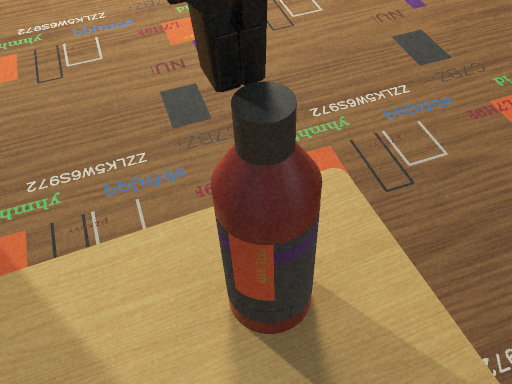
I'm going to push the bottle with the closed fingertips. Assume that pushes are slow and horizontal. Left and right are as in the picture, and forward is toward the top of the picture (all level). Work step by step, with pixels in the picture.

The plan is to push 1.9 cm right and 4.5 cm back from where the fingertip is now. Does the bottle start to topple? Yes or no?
Center of mass: (267, 234)
Path: (232, 72) to (275, 135)
The push is 15.9 cm up, and the edge of the base is 2.8 cm past the center of mass.
Tipping takes table friction over about 0.2, and most tables have more.
Answer: Yes
